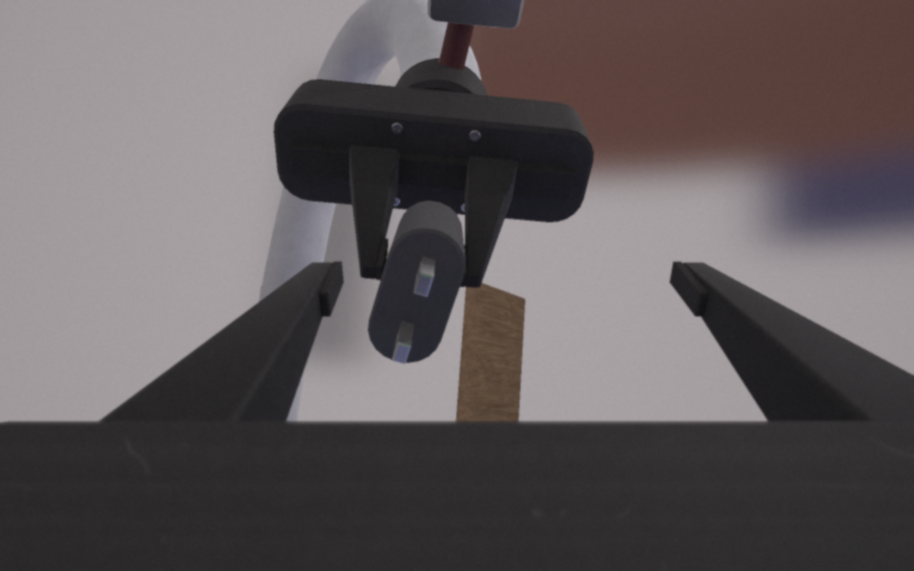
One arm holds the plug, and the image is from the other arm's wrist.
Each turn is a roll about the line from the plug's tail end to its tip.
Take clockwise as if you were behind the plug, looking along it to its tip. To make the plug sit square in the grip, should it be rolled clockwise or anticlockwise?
Clockwise
